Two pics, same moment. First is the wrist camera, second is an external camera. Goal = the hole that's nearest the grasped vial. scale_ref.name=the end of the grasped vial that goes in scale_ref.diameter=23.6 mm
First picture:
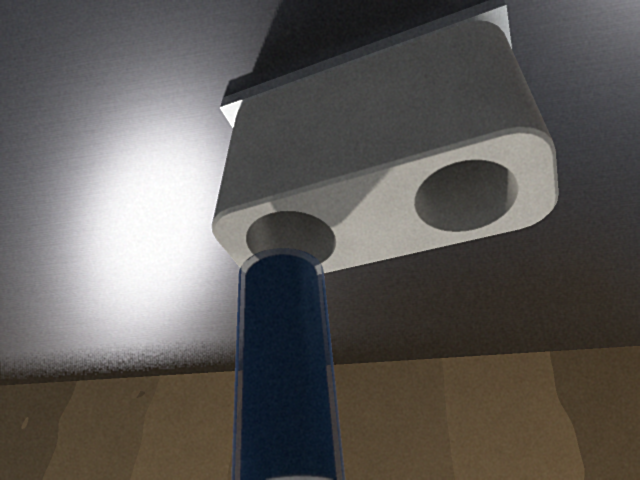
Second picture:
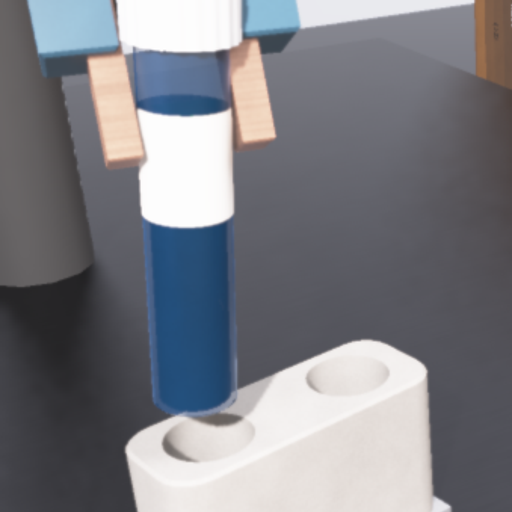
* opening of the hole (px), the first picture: (291, 242)
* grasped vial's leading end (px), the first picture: (281, 272)
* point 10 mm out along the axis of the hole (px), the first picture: (288, 268)
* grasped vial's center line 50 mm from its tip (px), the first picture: (287, 458)
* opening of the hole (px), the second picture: (208, 436)
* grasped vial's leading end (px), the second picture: (195, 399)
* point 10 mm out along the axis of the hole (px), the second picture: (204, 407)
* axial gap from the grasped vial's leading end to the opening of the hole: 12 mm
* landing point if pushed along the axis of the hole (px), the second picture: (201, 435)
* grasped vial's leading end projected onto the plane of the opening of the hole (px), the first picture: (284, 238)
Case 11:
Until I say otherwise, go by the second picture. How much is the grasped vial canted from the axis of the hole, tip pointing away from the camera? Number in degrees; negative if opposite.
-1
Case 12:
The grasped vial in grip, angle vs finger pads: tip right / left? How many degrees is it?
left, 6°
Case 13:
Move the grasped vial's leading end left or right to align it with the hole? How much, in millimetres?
right, 2 mm
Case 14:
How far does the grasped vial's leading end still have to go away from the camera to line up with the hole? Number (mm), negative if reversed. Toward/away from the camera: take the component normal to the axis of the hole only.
-1
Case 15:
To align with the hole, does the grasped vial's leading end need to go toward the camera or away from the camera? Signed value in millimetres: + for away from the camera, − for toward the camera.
-1
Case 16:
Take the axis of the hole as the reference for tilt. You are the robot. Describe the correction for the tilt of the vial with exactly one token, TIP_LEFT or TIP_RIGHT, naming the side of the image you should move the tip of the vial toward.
TIP_RIGHT
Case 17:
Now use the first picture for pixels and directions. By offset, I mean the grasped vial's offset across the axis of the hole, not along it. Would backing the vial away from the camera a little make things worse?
No
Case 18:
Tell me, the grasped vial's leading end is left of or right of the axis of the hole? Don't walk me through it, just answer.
left
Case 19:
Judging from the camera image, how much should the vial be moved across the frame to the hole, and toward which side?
2 mm toward the right
